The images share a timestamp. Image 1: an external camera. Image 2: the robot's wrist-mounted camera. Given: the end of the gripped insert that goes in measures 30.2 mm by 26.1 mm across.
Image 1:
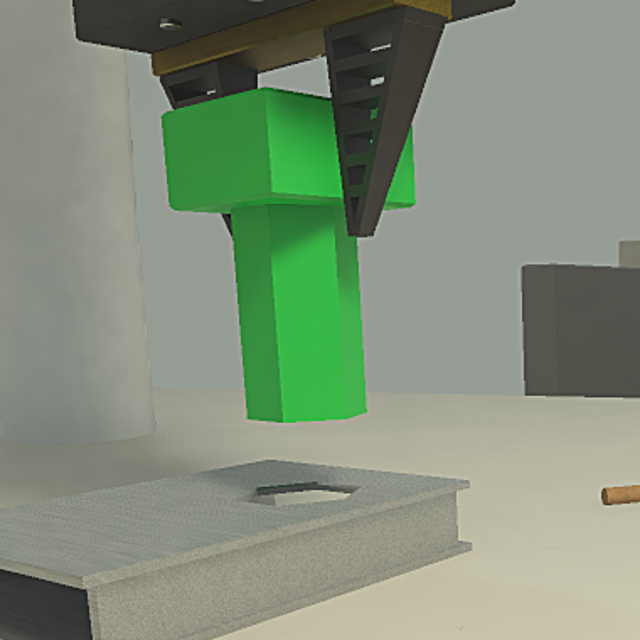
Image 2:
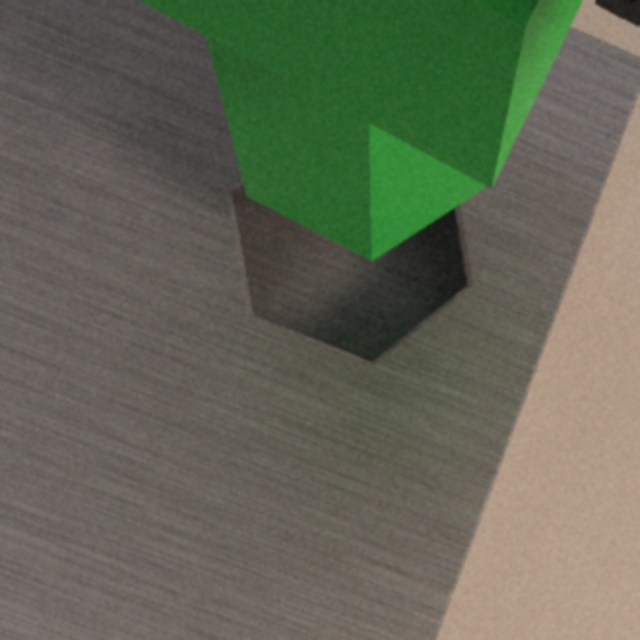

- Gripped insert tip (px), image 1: (308,416)
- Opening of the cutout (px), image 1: (298,493)
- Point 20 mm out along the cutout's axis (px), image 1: (292,415)
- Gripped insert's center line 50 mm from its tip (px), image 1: (294,214)
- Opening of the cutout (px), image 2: (350,234)
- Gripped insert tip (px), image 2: (361,123)
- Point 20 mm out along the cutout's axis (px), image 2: (345,166)
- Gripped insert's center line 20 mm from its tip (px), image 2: (358,24)
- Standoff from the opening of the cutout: 19.2 mm
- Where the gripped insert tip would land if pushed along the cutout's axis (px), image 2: (363,194)
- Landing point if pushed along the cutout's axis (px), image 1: (313,489)
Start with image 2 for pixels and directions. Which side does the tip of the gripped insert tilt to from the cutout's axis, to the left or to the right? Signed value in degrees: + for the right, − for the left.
0
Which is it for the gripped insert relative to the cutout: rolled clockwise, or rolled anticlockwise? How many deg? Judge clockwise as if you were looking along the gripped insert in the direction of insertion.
Clockwise, 5°
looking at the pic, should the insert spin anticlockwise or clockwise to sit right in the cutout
anticlockwise
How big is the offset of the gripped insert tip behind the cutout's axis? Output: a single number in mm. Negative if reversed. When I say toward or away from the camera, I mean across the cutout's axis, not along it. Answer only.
5.0
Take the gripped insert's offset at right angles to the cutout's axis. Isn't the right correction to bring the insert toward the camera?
Yes
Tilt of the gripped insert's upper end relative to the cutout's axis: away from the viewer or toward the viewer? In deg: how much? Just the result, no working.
0°
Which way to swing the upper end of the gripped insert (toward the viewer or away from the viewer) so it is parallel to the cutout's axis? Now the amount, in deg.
0°
